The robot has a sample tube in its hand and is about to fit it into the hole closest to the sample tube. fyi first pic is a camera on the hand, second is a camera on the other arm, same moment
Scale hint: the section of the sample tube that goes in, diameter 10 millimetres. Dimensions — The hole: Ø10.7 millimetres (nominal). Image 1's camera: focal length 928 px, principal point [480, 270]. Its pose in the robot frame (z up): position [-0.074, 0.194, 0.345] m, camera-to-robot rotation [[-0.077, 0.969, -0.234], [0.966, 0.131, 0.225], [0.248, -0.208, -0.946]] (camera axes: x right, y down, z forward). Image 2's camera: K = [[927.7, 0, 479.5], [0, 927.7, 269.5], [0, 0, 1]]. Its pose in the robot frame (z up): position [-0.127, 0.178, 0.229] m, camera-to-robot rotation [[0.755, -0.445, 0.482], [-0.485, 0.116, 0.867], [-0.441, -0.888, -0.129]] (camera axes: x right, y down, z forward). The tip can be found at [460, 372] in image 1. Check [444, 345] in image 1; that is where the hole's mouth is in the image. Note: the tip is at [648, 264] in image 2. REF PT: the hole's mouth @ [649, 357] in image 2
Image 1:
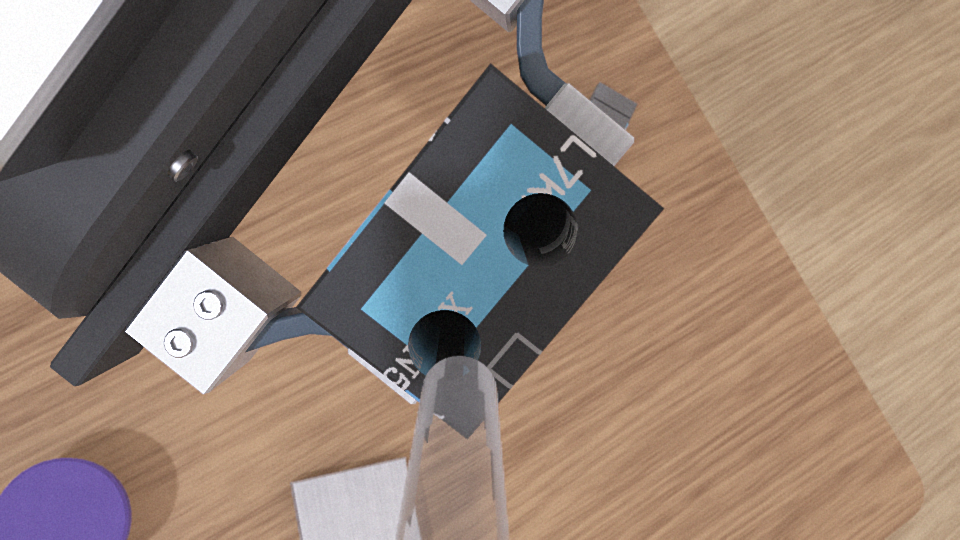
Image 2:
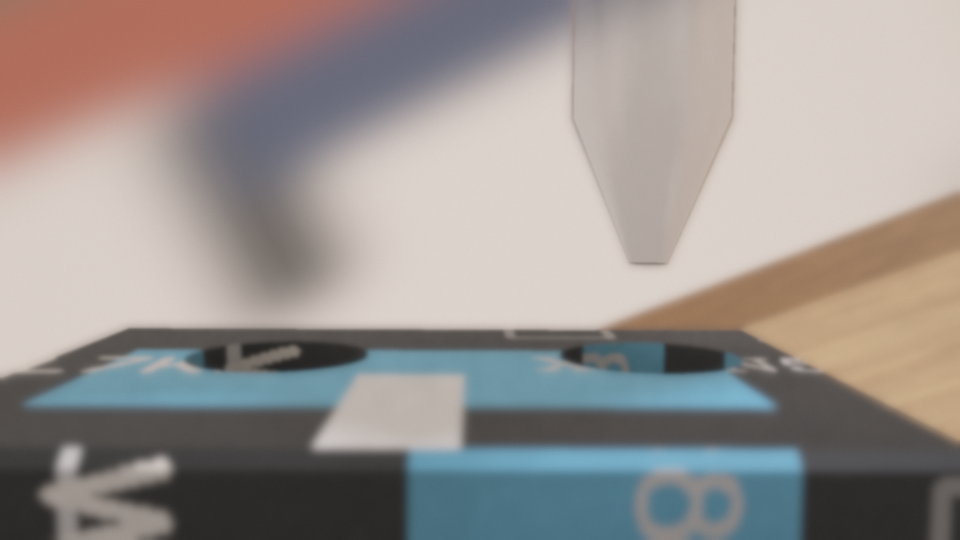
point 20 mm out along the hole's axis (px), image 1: [439, 387]
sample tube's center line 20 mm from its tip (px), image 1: [458, 420]
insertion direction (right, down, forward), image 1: [-0.01, -0.18, 0.98]
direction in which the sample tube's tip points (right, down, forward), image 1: [-0.01, -0.18, 0.98]
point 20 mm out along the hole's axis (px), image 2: [656, 13]
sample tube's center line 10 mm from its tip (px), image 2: [651, 102]
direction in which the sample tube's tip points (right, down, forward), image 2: [0.00, 1.00, 0.08]
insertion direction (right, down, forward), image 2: [0.00, 1.00, 0.08]
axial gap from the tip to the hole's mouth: 5 mm
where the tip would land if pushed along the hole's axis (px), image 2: [646, 347]
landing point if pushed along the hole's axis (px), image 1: [460, 362]

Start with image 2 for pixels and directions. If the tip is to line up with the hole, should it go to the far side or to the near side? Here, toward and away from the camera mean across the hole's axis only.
near side

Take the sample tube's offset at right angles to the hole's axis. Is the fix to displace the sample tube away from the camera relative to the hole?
No

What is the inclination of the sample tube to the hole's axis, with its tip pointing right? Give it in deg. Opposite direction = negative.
0.0

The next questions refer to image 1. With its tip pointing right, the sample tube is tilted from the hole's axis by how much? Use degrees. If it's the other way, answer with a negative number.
-0.1
